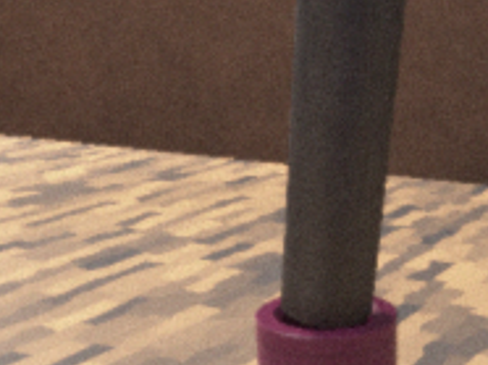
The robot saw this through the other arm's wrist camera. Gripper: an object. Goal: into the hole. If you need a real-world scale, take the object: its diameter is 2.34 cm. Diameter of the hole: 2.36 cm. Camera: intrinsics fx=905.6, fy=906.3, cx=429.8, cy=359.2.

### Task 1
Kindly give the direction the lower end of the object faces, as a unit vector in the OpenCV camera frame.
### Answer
[-0.13, 0.85, 0.51]

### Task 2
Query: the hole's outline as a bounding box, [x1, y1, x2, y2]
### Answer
[280, 297, 372, 327]

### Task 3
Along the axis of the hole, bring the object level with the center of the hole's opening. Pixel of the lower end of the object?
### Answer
(327, 313)

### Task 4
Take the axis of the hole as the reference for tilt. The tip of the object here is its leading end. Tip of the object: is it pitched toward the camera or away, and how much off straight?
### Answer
Away, 9°

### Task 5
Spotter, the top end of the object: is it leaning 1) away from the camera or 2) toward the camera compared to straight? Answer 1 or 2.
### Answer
2

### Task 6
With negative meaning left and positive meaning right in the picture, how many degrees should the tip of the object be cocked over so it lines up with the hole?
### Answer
5°

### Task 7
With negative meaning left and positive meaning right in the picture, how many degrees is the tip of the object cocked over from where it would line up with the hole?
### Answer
-5°

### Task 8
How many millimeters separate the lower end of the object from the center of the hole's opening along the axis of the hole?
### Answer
2.2 mm

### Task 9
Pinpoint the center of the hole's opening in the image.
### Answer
(327, 311)

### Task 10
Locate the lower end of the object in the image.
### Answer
(326, 305)

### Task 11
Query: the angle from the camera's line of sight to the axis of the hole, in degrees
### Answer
71°

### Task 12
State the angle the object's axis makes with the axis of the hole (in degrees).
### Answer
10°
